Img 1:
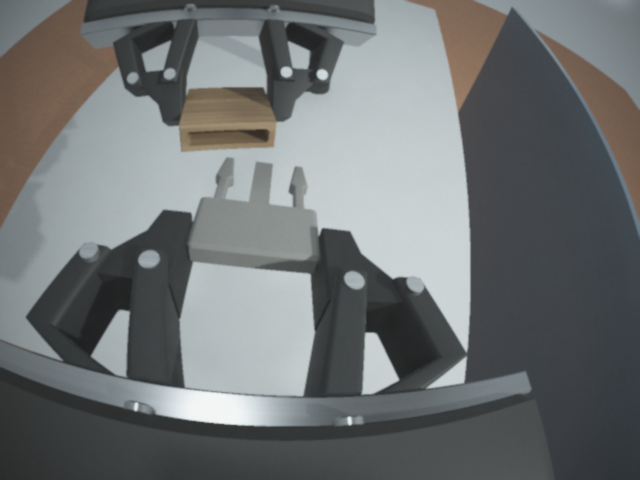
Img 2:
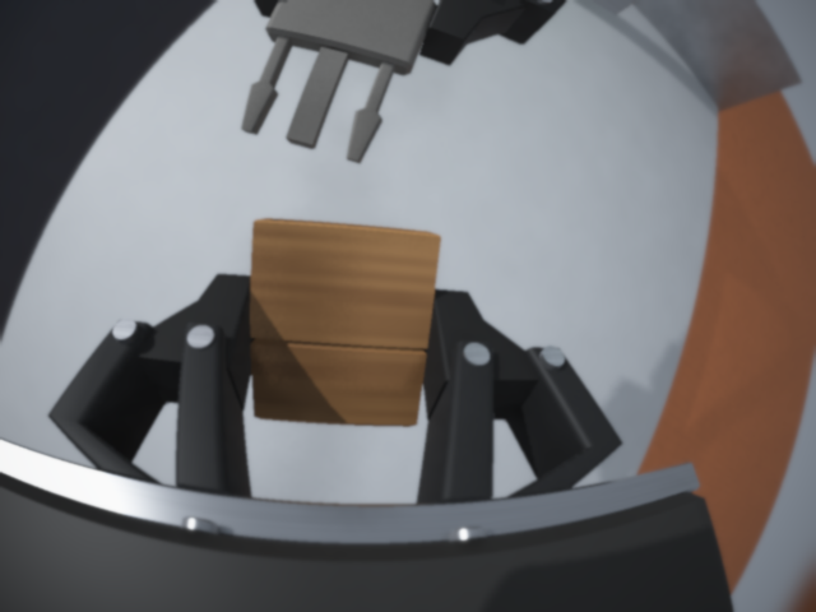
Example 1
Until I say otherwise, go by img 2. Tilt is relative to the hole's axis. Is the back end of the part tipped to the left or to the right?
right
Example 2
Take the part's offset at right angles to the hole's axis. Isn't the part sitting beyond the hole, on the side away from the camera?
Yes
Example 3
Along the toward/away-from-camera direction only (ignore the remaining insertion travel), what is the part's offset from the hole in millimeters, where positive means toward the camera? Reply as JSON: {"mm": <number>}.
{"mm": -4.4}
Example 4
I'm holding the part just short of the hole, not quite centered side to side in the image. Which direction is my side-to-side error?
Leftward.
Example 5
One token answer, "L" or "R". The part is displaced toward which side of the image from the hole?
L
